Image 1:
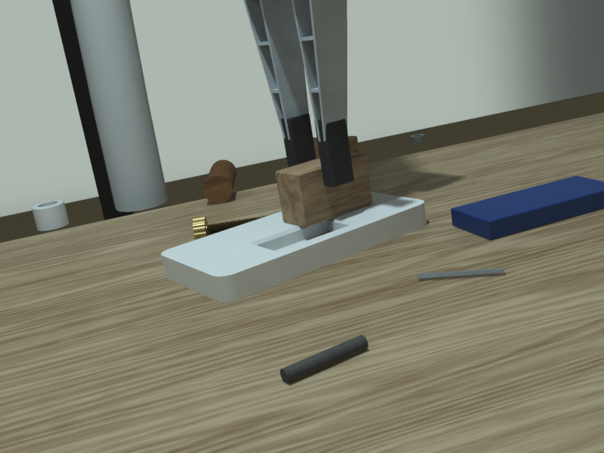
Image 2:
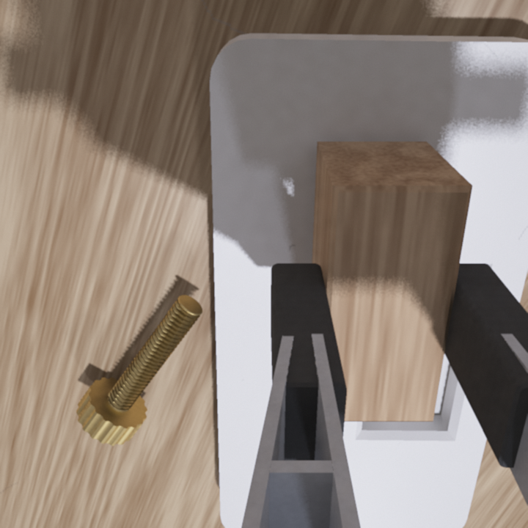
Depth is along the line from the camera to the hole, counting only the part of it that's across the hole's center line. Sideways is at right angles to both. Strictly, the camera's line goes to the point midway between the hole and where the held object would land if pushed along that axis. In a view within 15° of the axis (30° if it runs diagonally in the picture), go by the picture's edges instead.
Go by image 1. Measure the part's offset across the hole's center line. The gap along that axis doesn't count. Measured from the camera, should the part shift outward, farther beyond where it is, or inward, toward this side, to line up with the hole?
Inward

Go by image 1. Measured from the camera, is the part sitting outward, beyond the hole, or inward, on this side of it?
Outward

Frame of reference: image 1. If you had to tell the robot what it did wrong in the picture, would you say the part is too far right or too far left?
I'd say it's too far right.

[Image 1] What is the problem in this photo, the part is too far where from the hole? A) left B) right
B
